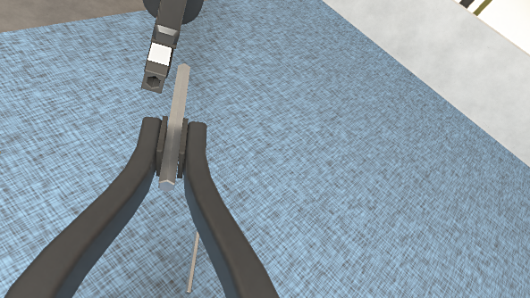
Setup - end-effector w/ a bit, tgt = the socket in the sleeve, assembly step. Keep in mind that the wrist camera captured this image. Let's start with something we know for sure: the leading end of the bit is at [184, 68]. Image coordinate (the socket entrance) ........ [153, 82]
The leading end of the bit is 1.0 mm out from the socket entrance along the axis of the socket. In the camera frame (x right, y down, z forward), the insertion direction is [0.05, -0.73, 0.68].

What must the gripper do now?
Roll the bit 10° clockwise, as seen from its back end. Move the bit 12.9 mm left and 12.1 mm away from the camera. Then guide it straight in.
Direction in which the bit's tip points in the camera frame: [0.05, -0.73, 0.68]
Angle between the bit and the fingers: 3°
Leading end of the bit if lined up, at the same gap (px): [152, 83]
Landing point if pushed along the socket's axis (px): [184, 67]
